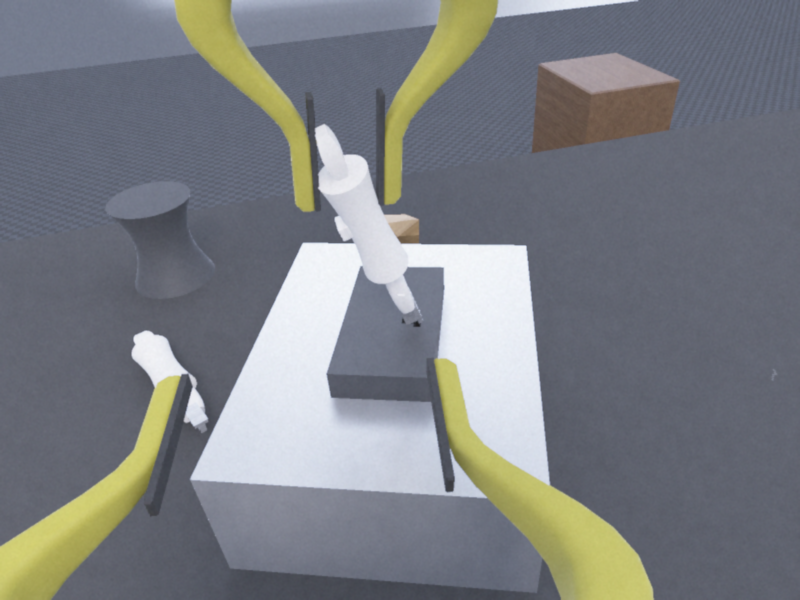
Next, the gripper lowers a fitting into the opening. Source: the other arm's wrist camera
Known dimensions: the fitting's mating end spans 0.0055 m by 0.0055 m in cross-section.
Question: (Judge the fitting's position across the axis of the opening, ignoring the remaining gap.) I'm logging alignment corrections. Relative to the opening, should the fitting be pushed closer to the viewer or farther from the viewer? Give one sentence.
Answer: It should be pushed farther from the viewer.

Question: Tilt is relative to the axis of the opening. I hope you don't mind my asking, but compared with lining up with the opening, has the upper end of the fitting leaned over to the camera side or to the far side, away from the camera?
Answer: Camera side

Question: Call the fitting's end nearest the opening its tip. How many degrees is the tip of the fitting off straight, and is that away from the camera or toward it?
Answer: 11°, away from the camera

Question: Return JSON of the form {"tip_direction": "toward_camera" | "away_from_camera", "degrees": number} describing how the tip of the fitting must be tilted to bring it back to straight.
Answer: {"tip_direction": "toward_camera", "degrees": 11}

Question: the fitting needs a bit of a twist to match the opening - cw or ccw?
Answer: cw

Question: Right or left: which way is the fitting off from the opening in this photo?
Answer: It's off to the right.

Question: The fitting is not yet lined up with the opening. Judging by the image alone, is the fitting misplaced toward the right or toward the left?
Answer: Toward the right

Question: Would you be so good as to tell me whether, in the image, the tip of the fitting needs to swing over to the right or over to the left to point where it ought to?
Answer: It needs to swing 15° over to the left.
